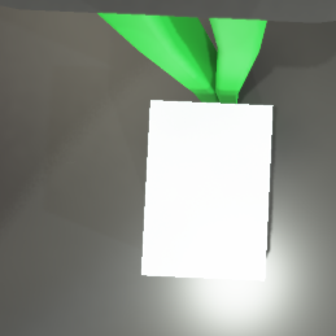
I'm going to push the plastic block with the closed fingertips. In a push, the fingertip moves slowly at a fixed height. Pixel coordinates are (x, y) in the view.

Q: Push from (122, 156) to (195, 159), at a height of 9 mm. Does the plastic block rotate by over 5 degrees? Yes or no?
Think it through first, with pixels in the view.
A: In the view, it goes mostly right.
The center of mass is at (213, 192). Projected to the push's height, it's at (217, 193).
The push's line passes above the center of mass.
Pushing right, above the center of mass, turns it clockwise.
Answer: Yes
